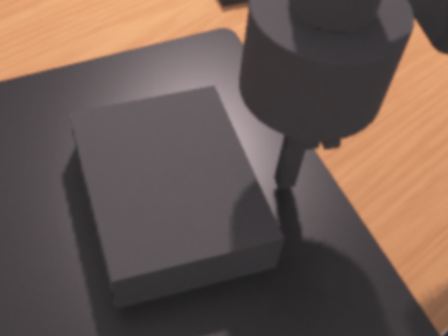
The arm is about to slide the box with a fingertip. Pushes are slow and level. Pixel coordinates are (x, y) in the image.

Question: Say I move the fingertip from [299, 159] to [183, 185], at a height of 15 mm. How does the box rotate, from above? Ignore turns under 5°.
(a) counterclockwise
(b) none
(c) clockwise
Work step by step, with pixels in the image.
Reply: In the image, it goes mostly left.
The center of mass is at [169, 187].
The push's line passes through the center of mass.
Pushing left, through the center of mass, slides it with almost no turn.
Answer: b
